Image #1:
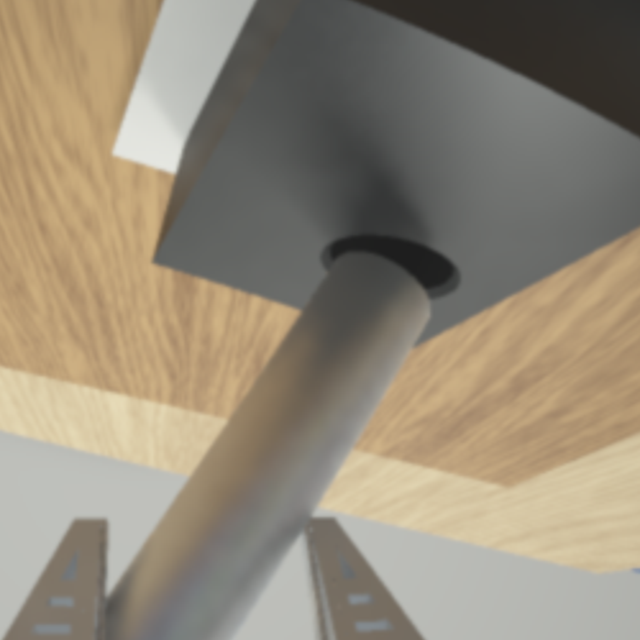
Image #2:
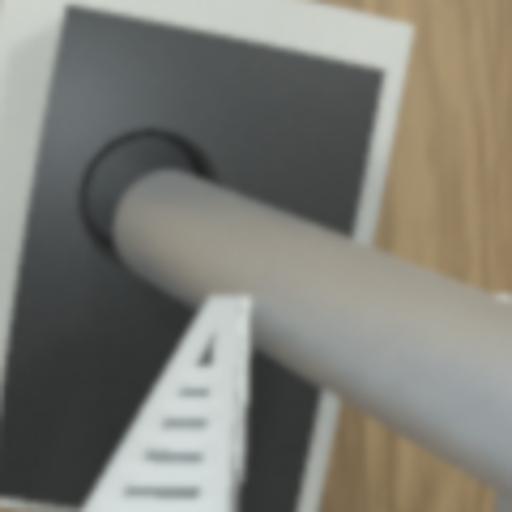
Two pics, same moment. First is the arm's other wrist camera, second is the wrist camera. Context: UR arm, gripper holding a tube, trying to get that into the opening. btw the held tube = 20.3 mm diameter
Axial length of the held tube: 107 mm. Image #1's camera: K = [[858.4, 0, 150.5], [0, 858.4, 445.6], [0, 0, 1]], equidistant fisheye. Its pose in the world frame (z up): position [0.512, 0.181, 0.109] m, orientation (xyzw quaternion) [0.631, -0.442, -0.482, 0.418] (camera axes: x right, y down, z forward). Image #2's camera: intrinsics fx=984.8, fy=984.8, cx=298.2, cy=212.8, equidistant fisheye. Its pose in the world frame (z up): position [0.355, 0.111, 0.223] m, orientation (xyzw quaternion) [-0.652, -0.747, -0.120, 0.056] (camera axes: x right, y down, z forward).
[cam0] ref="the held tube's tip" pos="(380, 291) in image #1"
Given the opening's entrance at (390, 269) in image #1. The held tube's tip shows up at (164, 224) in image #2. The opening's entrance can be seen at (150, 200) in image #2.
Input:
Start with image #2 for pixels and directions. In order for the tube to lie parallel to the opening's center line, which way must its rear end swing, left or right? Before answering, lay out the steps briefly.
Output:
Leading end at (164, 224)
50 mm back along its center line: (319, 303)
If it were straight, that would be at (203, 268)
The difference has a component of 120.9 px right
At about 7.07 px/mm, that's 120.9 / 7.07 = 17.1 mm
Its rear end leans asin(17.1 / 50) = 20° that way, so its leading end points left
Answer: left

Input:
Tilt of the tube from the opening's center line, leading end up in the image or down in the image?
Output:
up

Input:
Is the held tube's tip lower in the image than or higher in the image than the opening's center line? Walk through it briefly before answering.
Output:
Leading end at (164, 224), opening at (150, 200)
Gap along the axis ≈ 6.8 mm
Pushed straight in, it lands at (160, 220)
Its miss has a component of 19.9 px down in the image
Scale that way ≈ 5.21 px/mm
Offset = 19.9 / 5.21 = 3.8 mm
Answer: lower

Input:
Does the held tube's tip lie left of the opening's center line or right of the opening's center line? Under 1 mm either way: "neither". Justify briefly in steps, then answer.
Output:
Leading end at (164, 224), opening at (150, 200)
Gap along the axis ≈ 6.8 mm
Pushed straight in, it lands at (160, 220)
Its miss has a component of 9.7 px right
Scale that way ≈ 5.2 px/mm
Offset = 9.7 / 5.2 = 1.9 mm
Answer: right
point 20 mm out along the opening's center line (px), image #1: (373, 366)
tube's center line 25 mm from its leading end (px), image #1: (316, 394)
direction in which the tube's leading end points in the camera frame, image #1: [0.55, -0.78, 0.28]
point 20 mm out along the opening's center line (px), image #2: (161, 211)
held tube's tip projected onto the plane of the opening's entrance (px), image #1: (386, 259)

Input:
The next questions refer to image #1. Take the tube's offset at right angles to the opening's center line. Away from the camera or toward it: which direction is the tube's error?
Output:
Toward the camera.

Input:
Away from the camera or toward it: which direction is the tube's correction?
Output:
Away from the camera.

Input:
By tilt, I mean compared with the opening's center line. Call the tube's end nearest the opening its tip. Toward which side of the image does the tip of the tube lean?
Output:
Right

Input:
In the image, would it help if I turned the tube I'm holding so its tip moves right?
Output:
No
